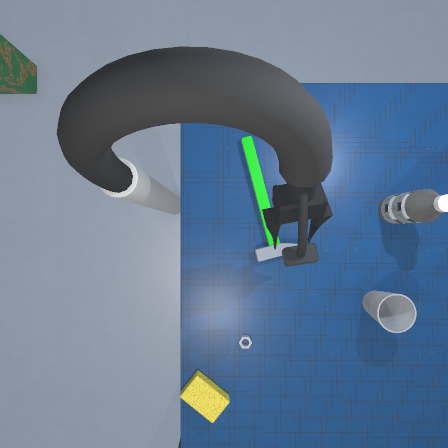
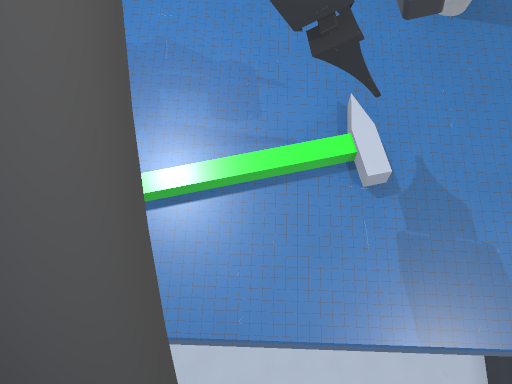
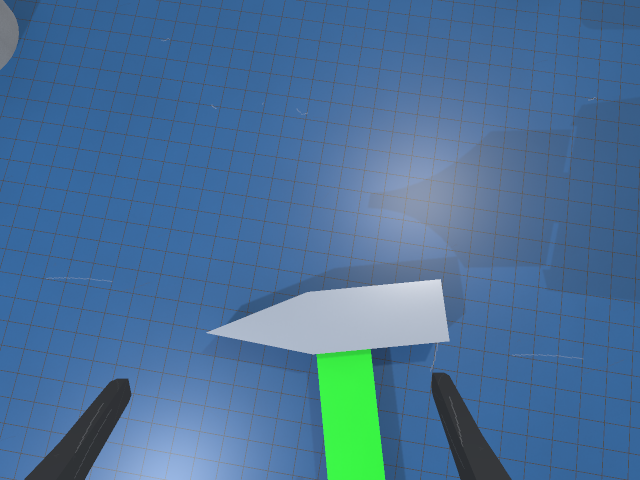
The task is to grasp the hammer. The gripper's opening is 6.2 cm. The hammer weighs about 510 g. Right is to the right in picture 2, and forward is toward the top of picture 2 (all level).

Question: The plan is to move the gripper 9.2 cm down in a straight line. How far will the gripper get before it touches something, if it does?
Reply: All the way
